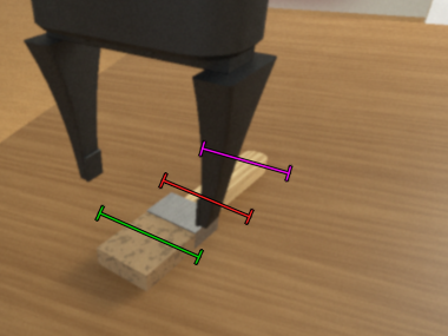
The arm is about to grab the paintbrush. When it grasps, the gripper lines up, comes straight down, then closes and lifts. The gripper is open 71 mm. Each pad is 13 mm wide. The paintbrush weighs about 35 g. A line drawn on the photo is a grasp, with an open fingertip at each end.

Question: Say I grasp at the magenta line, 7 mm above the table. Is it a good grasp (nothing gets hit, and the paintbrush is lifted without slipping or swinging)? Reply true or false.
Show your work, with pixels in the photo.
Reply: Open fingertips: [202, 148] and [288, 173]
Way in: clear.
The fingers overlap it by 5 mm from their tips.
Width at the pads: 17 mm
Once gripped, the pads press on it head-on.
Weight: about 35 g
Center of mass: [191, 213], 81 mm horizontally from the middle of where it's gripped
The pads can hold that.
Answer: true
